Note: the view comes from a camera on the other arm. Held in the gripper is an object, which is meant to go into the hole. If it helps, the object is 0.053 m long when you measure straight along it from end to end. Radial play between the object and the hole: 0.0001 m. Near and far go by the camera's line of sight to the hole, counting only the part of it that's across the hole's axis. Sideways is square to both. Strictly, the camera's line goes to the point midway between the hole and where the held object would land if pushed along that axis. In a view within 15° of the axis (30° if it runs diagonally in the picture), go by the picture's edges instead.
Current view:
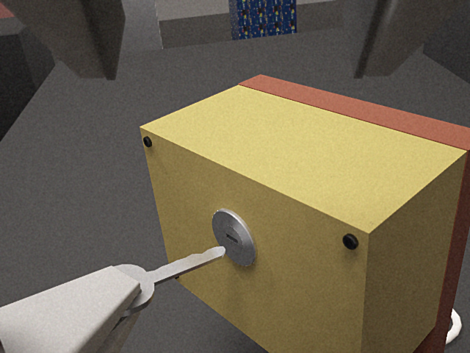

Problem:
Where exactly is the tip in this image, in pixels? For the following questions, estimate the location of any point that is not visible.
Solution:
(224, 249)

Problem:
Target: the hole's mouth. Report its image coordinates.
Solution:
(232, 238)

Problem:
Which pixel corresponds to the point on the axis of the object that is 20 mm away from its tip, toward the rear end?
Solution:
(179, 267)

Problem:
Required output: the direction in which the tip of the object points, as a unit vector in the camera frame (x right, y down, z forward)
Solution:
[0.82, -0.25, 0.52]

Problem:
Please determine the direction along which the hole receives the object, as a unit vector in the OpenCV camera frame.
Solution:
[0.73, -0.41, 0.55]

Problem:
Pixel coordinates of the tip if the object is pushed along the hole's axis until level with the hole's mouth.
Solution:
(232, 243)

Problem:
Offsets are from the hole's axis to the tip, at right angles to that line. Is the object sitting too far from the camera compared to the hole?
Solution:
Yes

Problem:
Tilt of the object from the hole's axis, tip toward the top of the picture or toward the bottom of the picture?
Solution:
down

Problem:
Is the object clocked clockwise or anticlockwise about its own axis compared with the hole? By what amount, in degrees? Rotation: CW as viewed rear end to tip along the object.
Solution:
Unclear from this view: somewhere between 34° clockwise and 5° clockwise. I'd look again from closer, or from another side.

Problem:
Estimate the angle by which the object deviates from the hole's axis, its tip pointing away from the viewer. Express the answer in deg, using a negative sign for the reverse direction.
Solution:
0
